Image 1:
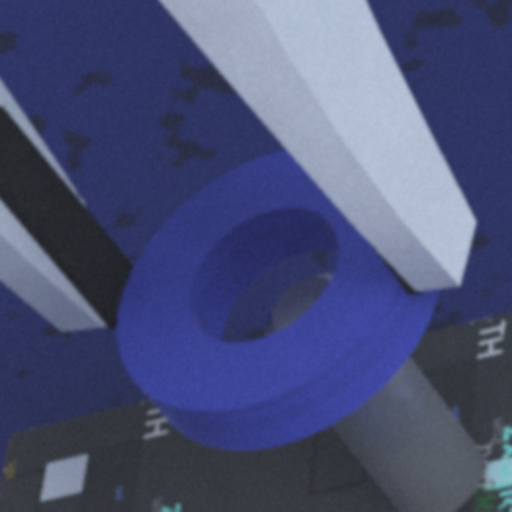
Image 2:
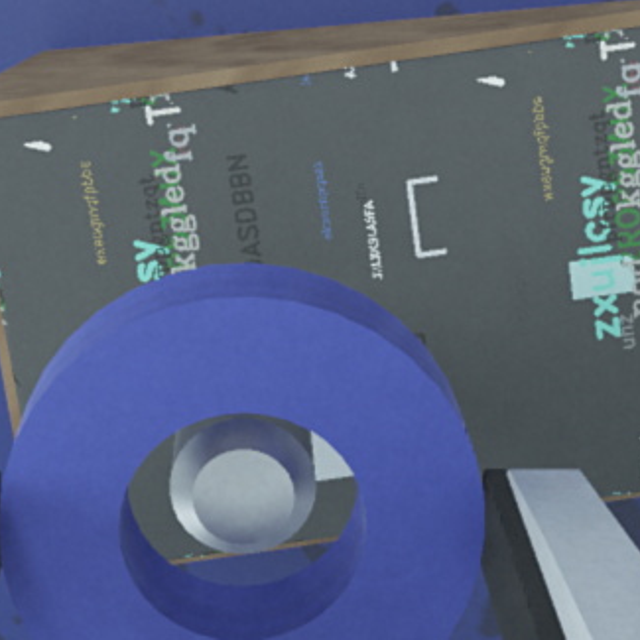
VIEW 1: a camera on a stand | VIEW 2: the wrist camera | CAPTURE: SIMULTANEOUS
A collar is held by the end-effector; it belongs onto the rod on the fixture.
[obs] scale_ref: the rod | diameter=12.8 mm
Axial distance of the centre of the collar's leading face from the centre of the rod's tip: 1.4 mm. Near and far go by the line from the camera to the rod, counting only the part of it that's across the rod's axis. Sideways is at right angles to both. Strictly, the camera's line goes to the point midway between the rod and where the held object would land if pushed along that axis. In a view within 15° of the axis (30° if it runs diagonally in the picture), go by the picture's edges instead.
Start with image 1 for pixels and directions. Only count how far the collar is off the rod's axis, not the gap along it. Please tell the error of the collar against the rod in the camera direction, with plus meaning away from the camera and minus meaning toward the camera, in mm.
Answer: -1.7 mm

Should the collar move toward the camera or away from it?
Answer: away
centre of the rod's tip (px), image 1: [305, 306]
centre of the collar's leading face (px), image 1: [295, 315]
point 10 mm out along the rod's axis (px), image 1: [267, 257]
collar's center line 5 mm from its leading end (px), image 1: [276, 291]
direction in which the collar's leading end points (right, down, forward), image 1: [0.34, 0.65, 0.68]
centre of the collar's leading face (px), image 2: [243, 479]
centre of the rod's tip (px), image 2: [243, 497]
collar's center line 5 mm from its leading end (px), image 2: [243, 507]
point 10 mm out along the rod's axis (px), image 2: [242, 556]
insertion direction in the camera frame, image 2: [-0.04, -0.19, 0.98]
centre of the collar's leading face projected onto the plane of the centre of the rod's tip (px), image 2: [243, 472]
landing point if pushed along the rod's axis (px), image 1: [300, 322]
